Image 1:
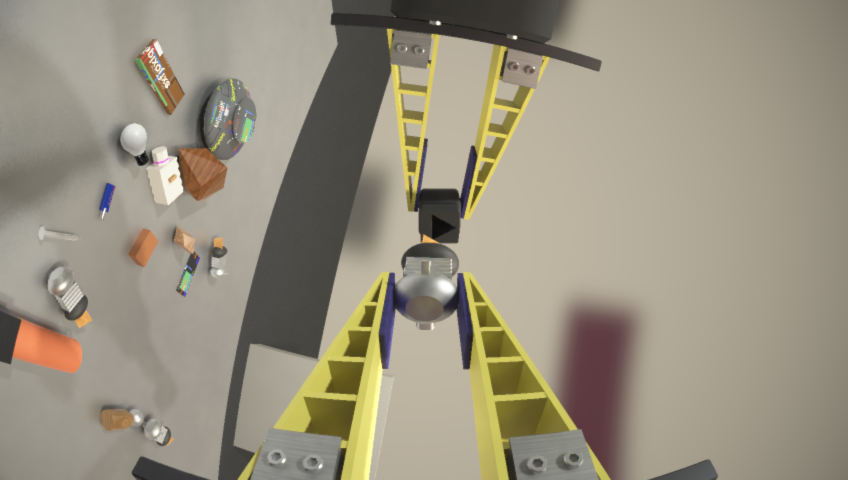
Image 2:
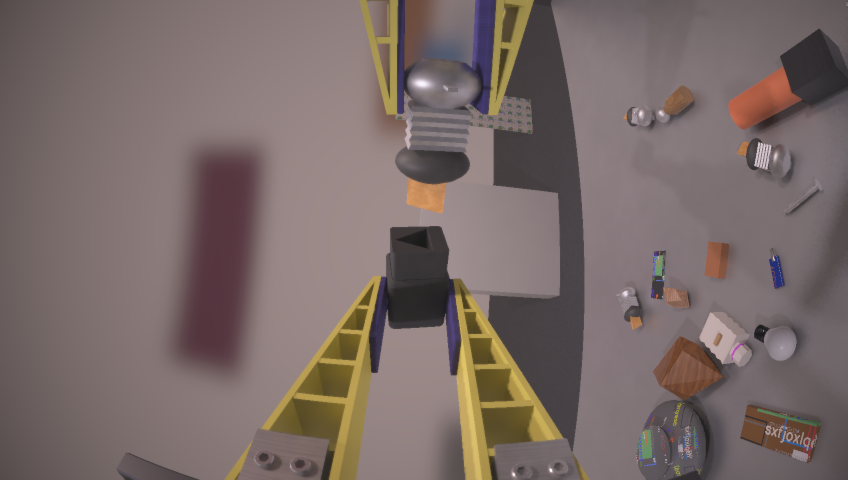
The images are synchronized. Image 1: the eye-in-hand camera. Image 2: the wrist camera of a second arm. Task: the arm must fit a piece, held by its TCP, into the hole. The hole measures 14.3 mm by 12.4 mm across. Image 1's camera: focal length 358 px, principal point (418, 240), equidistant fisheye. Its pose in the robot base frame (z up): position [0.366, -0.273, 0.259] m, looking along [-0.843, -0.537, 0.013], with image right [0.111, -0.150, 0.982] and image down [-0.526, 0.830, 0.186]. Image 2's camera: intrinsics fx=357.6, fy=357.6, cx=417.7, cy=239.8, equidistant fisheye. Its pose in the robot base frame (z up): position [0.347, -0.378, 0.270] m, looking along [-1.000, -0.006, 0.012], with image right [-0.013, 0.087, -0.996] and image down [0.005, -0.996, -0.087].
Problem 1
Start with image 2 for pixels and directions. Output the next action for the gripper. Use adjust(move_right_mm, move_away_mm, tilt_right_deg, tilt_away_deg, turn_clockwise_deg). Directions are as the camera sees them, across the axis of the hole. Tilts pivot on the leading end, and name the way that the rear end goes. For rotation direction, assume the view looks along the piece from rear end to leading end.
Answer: adjust(-2.7, -6.6, -2, 0, 0)
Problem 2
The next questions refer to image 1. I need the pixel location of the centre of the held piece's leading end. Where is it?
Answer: (431, 247)
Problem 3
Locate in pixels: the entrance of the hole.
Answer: (439, 227)
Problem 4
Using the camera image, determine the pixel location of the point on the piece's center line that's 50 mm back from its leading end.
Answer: (424, 305)
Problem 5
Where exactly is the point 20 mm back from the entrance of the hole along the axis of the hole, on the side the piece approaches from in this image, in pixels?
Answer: (439, 244)
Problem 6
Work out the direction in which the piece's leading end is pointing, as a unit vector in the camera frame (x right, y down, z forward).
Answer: [0.09, -0.41, 0.91]
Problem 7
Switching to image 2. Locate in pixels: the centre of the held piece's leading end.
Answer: (428, 204)
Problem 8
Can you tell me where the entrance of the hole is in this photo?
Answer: (418, 239)
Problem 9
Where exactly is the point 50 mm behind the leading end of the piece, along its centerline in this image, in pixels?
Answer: (443, 66)
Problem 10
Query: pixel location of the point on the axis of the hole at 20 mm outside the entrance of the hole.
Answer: (421, 189)
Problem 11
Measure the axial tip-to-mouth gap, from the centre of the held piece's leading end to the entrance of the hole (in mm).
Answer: 10.8 mm
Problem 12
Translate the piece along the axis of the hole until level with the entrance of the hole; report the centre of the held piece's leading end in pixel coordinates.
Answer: (426, 230)
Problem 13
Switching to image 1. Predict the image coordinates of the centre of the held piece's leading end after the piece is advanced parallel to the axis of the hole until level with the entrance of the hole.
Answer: (432, 238)
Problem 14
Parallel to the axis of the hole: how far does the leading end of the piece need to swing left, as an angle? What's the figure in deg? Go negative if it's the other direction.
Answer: 2
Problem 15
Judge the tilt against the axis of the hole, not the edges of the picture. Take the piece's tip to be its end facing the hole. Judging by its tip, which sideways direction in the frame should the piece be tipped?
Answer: Left
